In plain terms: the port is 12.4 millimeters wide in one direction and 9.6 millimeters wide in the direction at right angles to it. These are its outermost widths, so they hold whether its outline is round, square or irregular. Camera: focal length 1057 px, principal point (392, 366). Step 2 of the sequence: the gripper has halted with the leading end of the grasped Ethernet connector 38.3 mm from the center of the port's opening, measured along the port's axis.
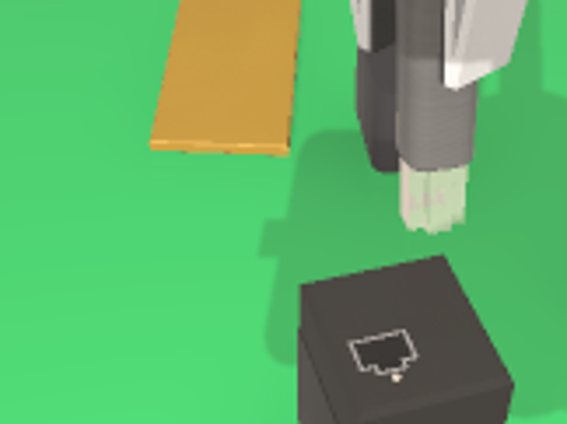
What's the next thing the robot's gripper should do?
Swing the grasped Ethernet connector's back end 3° right and 8° closer to the camera, pivoting on its leading end. Turn it 5° counterclockwise, as seen from its back end. Shift the grasped Ethernet connector 8 mm left and 4 mm closer to the camera. Then guide it straight in.
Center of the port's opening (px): (383, 350)
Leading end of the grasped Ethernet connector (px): (431, 217)
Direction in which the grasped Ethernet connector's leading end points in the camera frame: [-0.01, 0.75, 0.67]
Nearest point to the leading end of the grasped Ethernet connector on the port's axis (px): (393, 226)
